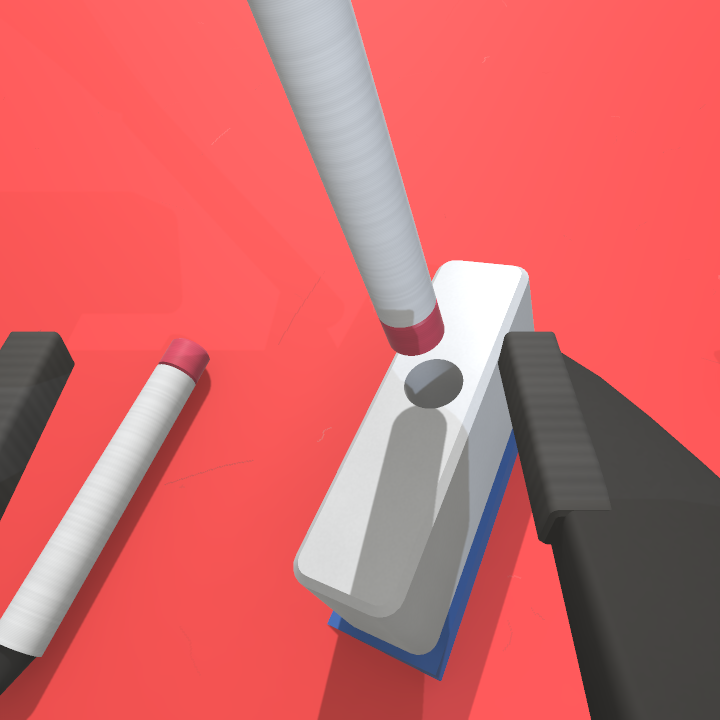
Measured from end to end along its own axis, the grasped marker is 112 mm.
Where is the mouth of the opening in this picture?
x=433, y=383
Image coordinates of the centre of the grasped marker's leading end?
x=416, y=335
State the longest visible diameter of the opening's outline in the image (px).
60 px
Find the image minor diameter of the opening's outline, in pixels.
48 px
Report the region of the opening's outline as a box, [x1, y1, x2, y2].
[404, 359, 463, 408]
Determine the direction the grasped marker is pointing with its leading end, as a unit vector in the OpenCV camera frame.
[0.29, 0.59, 0.75]
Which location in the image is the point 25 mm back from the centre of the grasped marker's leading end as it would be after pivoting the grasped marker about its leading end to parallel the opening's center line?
x=390, y=258
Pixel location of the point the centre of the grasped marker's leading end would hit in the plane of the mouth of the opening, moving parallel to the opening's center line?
x=430, y=374
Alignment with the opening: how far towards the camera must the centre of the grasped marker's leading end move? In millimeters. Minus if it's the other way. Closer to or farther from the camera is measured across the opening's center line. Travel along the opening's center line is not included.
+3.1
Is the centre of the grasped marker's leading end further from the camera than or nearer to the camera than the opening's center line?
further
